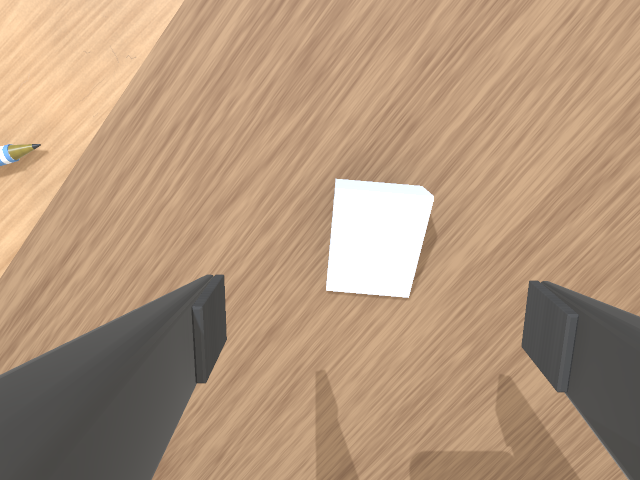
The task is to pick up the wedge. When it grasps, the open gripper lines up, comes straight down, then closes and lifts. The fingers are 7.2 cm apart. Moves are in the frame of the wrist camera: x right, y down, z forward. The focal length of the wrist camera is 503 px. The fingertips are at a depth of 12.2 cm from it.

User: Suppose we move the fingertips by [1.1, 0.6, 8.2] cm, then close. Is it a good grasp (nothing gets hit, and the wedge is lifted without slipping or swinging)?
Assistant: No.
